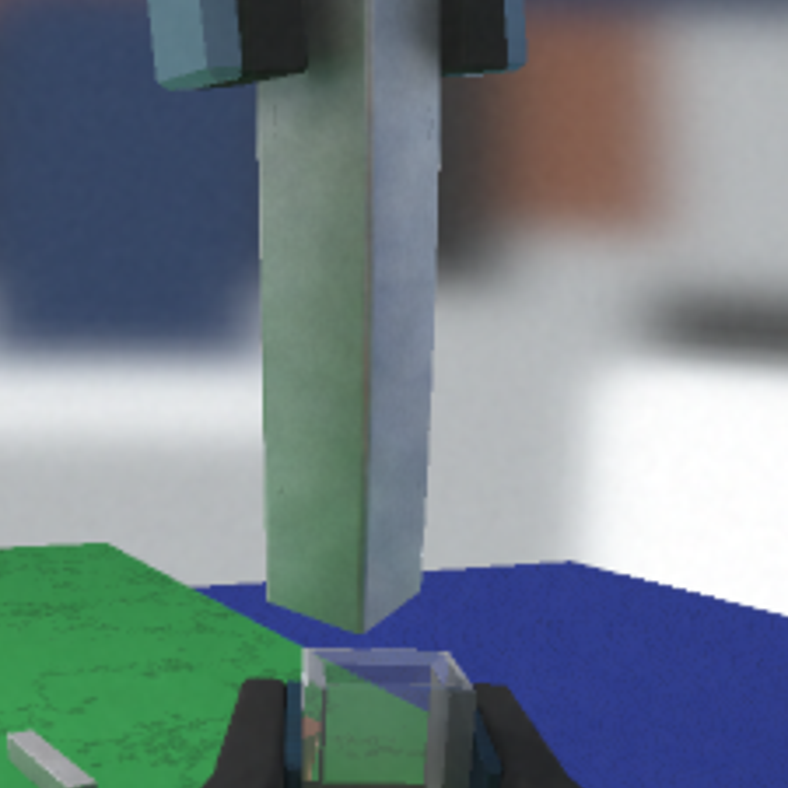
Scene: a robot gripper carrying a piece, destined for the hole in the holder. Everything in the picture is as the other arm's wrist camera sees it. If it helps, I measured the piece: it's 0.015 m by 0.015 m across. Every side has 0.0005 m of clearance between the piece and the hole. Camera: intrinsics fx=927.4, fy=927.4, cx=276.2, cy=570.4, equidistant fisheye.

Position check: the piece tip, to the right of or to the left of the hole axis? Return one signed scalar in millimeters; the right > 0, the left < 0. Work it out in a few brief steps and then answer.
Tip at [344, 594], hole at [383, 666]
Gap along the axis ≈ 10.8 mm
Pushed straight in, it lands at [341, 674]
Its miss has a component of 41.9 px to the left
Scale that way ≈ 7.43 px/mm
Offset = 41.9 / 7.43 = 5.6 mm
Answer: -5.6
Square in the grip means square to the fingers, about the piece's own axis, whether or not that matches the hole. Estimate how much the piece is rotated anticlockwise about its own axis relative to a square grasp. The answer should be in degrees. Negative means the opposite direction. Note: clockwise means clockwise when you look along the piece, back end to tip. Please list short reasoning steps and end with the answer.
Across its tip, its midline runs from [298, 578] to [394, 610]
Square in the fingers, that would run from [316, 570] to [375, 619]
So it's rolled about 25° anticlockwise
Answer: 25
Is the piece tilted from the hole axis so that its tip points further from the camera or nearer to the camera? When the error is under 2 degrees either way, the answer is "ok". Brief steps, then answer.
If it were straight, the piece would be seen about 81° from end-on
It's seen about 62° from end-on
Its back end leans 81 - 62 = 19° nearer to the camera, so its tip points further from the camera
Answer: further
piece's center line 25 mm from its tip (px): [348, 407]
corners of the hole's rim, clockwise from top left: [323, 651], [432, 654], [450, 682], [327, 679]
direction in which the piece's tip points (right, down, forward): [0.01, 0.89, 0.45]
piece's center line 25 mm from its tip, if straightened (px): [351, 399]
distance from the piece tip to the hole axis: 8.3 mm
